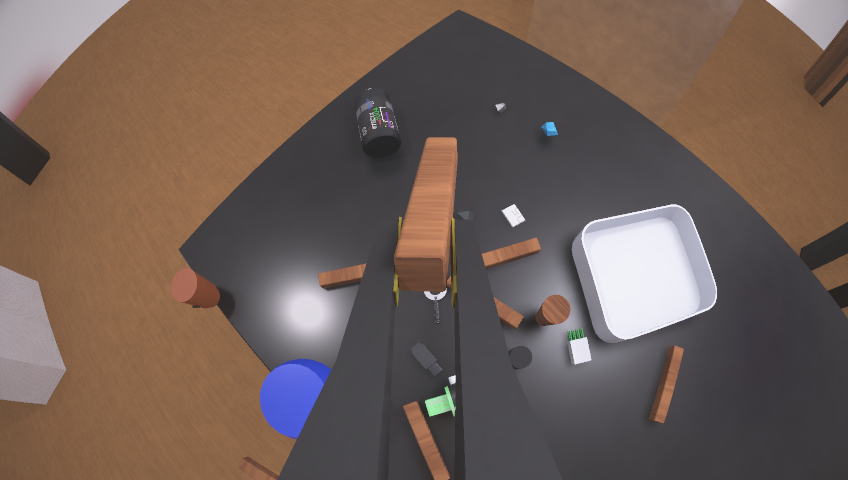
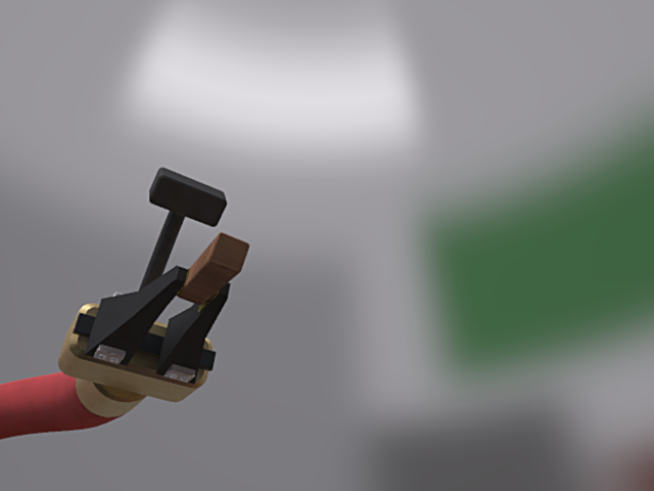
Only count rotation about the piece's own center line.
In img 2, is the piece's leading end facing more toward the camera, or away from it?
toward
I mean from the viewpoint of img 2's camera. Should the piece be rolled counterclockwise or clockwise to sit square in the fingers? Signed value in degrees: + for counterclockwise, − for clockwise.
4
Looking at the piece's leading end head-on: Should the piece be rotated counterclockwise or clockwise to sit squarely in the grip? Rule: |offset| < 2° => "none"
counterclockwise
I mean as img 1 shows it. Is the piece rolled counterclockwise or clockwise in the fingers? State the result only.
counterclockwise
